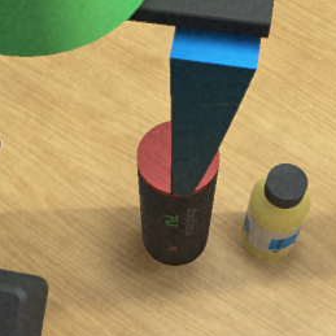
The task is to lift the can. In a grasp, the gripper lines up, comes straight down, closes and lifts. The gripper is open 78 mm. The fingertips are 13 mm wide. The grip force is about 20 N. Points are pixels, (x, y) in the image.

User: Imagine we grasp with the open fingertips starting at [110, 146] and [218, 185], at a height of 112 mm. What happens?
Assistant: It's held firmly, and lifts cleanly.
